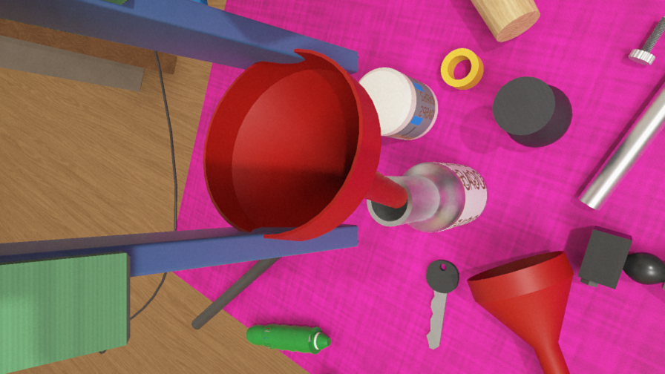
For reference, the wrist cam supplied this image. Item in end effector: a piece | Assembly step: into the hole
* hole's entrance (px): [388, 201]
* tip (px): [396, 196]
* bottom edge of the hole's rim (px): [390, 221]
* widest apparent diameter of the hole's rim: 40 px
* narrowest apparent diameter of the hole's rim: 36 px
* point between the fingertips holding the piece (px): [337, 151]
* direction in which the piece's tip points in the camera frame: [0.49, 0.19, 0.85]
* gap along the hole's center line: 1.0 mm
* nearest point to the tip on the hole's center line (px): [387, 201]
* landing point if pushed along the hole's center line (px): [397, 196]
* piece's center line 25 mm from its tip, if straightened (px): [364, 199]
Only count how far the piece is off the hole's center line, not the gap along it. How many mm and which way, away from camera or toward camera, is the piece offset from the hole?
4.0 mm toward the camera.
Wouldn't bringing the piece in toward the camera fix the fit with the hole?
No
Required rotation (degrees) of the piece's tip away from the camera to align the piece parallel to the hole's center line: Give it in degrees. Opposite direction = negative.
-4.8
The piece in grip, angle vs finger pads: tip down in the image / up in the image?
down
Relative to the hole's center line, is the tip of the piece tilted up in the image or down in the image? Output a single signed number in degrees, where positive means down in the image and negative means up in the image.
11.3
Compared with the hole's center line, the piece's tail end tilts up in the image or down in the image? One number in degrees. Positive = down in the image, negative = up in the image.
-11.3
